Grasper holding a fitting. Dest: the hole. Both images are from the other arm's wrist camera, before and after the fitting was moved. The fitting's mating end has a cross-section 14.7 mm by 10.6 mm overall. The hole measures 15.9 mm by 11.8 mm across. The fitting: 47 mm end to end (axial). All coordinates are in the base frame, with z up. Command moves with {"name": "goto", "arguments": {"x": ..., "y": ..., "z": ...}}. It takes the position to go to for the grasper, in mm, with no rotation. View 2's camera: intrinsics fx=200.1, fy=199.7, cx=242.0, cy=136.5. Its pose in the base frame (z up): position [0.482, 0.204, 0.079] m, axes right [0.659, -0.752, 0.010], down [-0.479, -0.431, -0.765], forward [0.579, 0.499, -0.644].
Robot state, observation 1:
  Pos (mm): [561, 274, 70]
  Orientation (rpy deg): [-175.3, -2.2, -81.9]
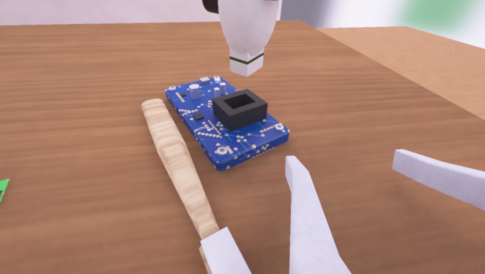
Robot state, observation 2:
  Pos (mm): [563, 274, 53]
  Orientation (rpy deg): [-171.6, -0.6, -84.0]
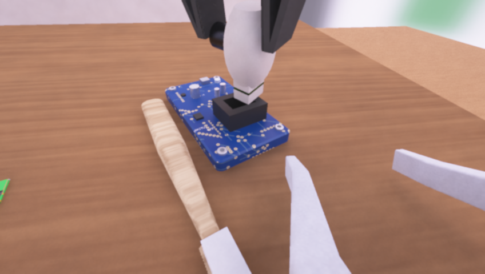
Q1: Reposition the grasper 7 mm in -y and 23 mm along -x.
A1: {"name": "goto", "arguments": {"x": 540, "y": 267, "z": 53}}

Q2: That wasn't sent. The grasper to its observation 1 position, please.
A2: {"name": "goto", "arguments": {"x": 561, "y": 274, "z": 70}}
